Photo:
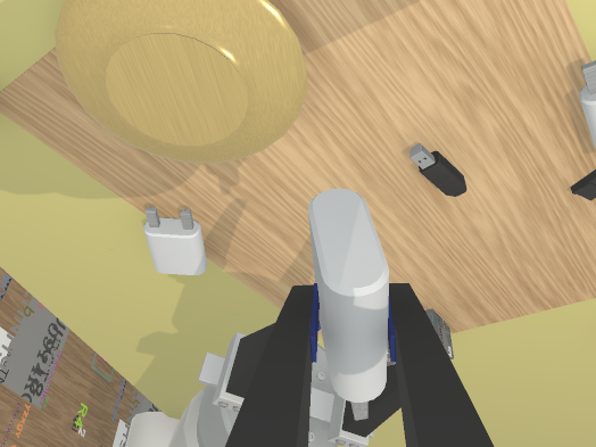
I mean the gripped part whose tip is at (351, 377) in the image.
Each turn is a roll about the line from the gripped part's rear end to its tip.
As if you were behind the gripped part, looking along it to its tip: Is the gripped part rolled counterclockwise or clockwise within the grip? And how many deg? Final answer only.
counterclockwise, 9.7°
